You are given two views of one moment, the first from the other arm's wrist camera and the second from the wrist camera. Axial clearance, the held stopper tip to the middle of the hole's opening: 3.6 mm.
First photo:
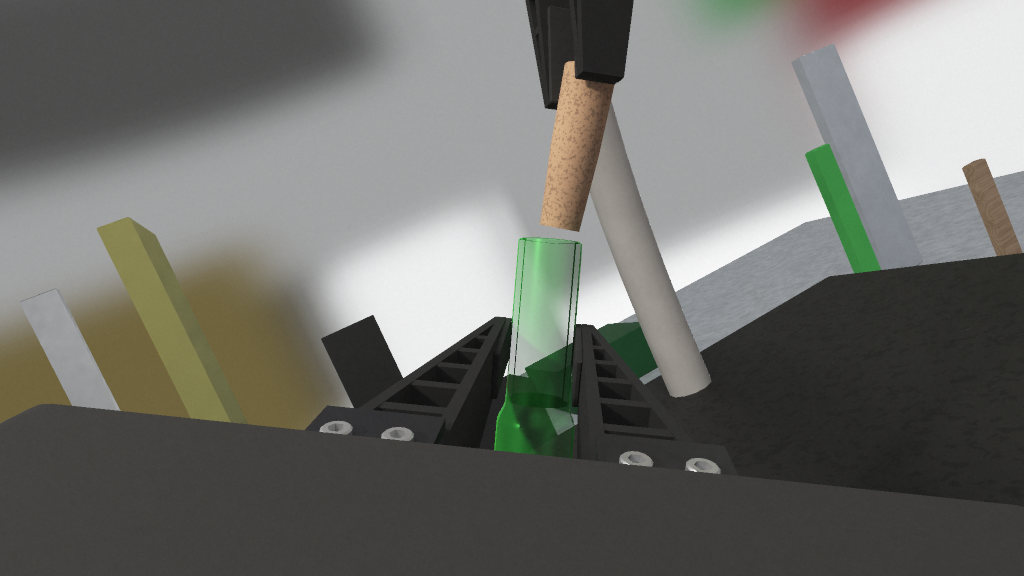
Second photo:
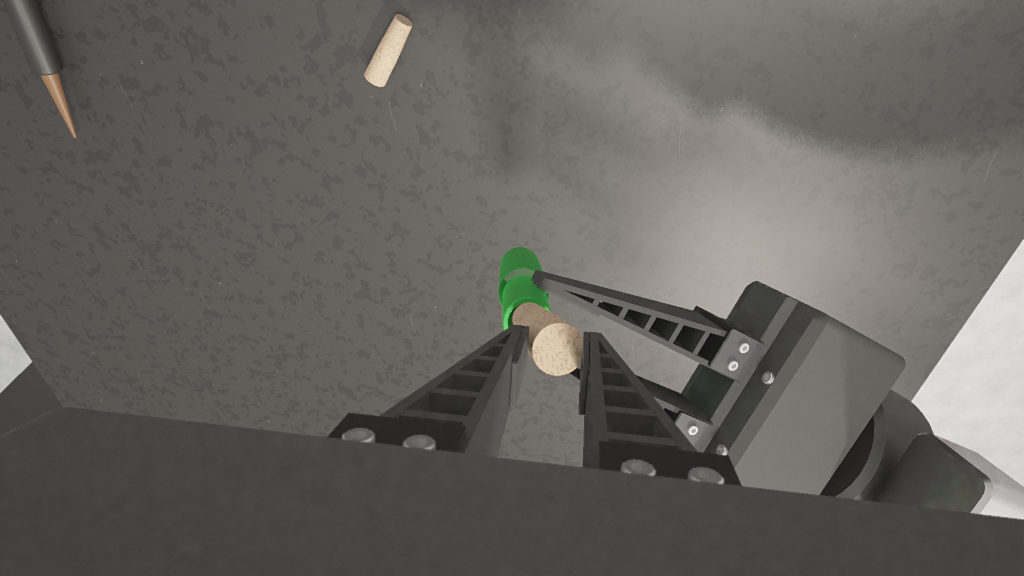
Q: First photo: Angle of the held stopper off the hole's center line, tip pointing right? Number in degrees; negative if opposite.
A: -6.4
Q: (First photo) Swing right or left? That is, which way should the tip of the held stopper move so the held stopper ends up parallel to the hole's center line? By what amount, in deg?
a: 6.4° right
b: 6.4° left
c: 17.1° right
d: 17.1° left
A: a
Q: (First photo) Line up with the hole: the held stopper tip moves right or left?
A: Left
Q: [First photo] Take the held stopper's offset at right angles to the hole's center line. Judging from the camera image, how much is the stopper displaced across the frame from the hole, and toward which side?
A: 2.0 mm toward the right
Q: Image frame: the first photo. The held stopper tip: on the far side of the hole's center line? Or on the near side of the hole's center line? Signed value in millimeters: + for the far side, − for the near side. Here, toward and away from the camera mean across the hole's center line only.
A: +1.0
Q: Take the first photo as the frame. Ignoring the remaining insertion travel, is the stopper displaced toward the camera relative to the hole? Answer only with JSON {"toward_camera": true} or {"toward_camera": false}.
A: {"toward_camera": false}
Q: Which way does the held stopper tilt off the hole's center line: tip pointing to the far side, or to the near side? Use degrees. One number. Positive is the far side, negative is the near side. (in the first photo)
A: +6.3
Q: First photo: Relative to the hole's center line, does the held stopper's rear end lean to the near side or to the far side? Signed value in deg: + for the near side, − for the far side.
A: +6.3
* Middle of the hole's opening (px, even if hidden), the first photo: (550, 240)
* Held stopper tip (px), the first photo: (559, 228)
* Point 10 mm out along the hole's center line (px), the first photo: (553, 202)
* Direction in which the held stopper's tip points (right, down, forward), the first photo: [-0.19, 0.98, 0.12]
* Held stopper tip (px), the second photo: (528, 318)
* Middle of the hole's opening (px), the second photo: (528, 322)
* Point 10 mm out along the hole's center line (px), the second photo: (529, 331)
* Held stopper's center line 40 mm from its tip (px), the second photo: (558, 348)
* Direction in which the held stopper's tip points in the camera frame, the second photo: [-0.16, -0.14, 0.98]
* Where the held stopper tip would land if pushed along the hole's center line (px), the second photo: (528, 316)
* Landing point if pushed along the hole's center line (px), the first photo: (558, 241)
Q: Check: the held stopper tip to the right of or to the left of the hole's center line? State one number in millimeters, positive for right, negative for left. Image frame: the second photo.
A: +0.1
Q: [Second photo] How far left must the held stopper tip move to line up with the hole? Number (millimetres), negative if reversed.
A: +0.1
